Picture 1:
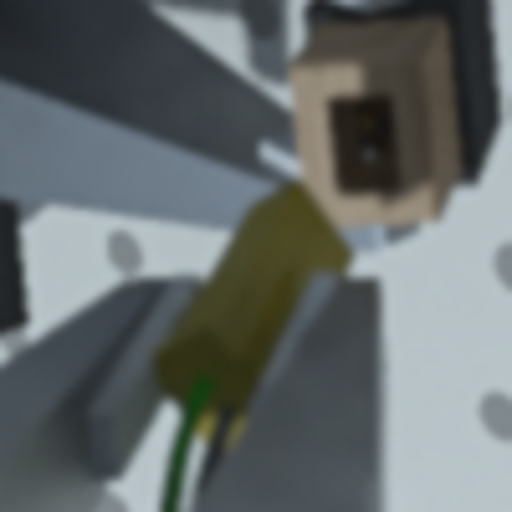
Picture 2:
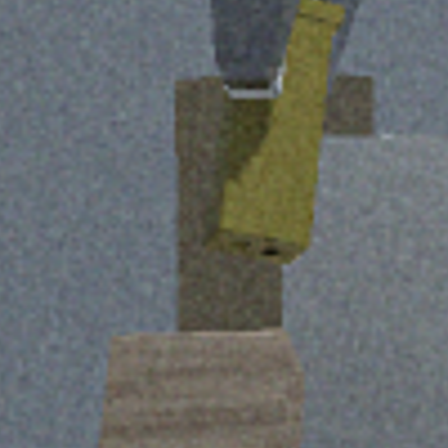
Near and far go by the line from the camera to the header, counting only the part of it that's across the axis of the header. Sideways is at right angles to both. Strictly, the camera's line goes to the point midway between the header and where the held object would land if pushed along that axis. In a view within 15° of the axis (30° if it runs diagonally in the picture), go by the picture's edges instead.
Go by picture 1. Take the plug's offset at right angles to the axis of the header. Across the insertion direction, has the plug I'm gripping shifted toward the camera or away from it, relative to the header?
It has shifted away from the camera.
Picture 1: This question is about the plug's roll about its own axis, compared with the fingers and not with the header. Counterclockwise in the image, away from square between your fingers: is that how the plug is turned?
Yes
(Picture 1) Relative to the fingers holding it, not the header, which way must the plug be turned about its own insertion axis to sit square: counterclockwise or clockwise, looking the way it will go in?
Clockwise
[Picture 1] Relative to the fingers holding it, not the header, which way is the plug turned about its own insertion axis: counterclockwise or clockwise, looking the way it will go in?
Counterclockwise
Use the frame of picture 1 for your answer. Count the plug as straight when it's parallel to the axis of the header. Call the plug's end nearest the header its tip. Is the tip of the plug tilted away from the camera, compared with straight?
No
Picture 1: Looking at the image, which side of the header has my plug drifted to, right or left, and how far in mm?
Left, 1 mm
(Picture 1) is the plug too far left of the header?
yes
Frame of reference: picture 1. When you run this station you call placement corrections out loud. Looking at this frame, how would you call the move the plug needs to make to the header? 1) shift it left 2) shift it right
2
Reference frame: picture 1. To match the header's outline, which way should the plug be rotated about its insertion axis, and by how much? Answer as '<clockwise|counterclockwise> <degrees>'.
clockwise 28.5
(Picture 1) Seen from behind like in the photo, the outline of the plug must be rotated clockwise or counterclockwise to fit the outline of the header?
clockwise
